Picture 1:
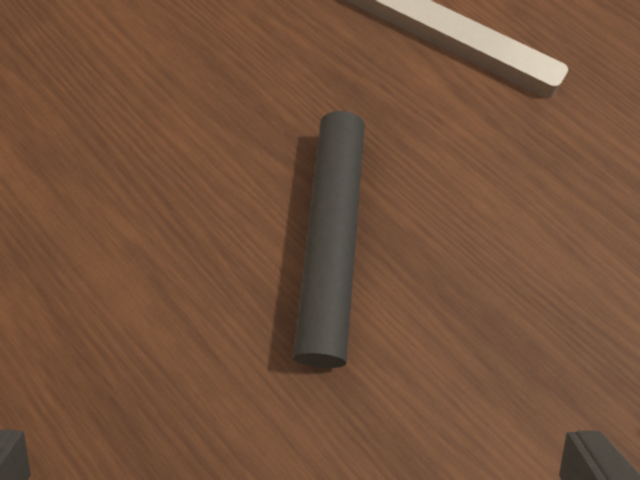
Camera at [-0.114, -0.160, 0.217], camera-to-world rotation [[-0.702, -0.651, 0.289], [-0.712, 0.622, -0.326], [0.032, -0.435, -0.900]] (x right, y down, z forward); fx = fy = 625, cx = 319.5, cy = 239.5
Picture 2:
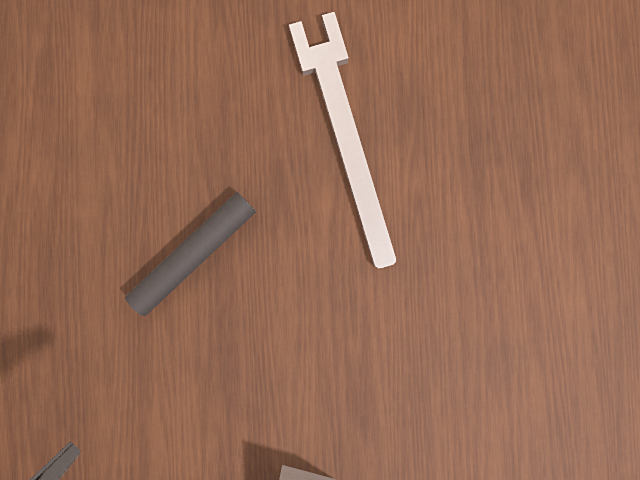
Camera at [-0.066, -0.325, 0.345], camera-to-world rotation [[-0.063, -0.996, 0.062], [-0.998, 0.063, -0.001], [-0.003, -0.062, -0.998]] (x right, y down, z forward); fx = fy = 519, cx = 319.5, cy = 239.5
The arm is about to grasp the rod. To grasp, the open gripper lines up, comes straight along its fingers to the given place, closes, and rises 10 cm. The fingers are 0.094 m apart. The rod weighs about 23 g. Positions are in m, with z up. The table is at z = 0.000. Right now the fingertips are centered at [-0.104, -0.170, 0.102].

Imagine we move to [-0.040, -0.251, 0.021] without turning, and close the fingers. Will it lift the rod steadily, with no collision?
No.

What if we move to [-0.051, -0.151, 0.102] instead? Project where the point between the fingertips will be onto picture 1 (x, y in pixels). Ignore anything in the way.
[31, 315]
